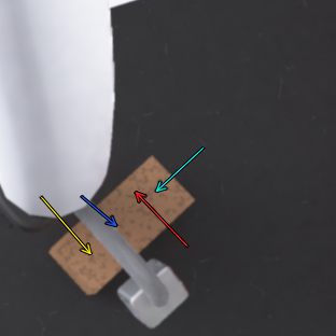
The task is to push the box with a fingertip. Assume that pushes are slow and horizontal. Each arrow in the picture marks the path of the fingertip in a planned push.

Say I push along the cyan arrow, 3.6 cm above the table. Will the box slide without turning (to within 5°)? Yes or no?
Yes
